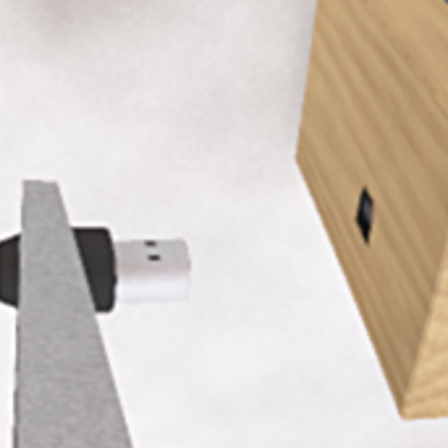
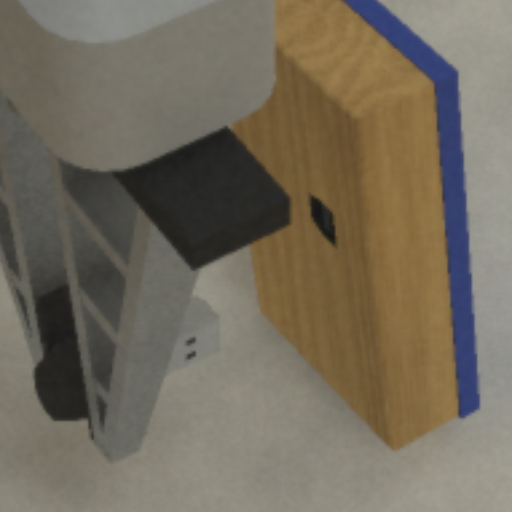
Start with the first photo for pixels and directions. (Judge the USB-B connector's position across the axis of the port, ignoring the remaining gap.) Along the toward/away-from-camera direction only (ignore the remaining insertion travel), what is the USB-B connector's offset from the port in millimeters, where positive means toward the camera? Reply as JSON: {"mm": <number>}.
{"mm": -4}

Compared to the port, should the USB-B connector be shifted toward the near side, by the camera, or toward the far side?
Toward the near side, 4 mm.

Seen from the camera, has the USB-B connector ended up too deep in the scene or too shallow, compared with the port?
Too deep

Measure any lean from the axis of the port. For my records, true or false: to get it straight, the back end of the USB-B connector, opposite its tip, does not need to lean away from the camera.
False

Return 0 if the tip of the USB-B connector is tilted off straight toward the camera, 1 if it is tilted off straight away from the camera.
1

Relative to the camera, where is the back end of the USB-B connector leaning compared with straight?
Toward the camera

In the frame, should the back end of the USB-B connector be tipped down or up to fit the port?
up

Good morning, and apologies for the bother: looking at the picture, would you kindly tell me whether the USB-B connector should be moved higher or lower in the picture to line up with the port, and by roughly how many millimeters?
Higher, by 9 mm
